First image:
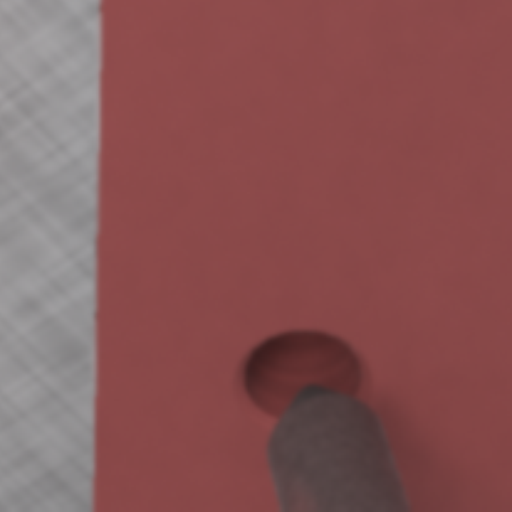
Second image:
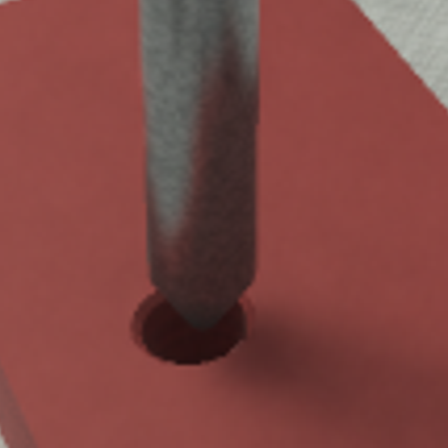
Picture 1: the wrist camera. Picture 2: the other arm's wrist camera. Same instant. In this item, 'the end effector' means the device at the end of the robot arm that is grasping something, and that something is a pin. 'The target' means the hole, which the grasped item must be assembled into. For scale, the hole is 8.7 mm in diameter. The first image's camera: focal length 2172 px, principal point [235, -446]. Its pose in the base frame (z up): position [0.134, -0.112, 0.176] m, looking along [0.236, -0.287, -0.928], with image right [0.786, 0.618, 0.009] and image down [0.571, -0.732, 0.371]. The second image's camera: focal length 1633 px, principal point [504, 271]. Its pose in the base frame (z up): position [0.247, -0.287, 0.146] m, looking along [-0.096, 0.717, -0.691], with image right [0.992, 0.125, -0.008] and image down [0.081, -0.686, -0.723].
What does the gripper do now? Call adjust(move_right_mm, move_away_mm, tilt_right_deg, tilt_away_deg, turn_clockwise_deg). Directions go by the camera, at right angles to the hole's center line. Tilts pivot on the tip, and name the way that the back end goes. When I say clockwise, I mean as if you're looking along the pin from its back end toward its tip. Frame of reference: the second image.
adjust(-0.8, 0.6, -8, -6, 0)
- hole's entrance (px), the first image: [303, 384]
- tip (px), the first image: [310, 396]
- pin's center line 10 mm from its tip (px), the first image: [340, 494]
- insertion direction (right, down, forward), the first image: [-0.01, -0.37, 0.93]
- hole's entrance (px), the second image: [193, 320]
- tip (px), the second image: [203, 321]
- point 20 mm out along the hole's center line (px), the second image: [154, 129]
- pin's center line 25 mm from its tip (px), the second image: [200, 49]
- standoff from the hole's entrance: 0.3 mm
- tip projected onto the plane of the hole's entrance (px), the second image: [203, 323]
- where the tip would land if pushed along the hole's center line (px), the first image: [310, 392]
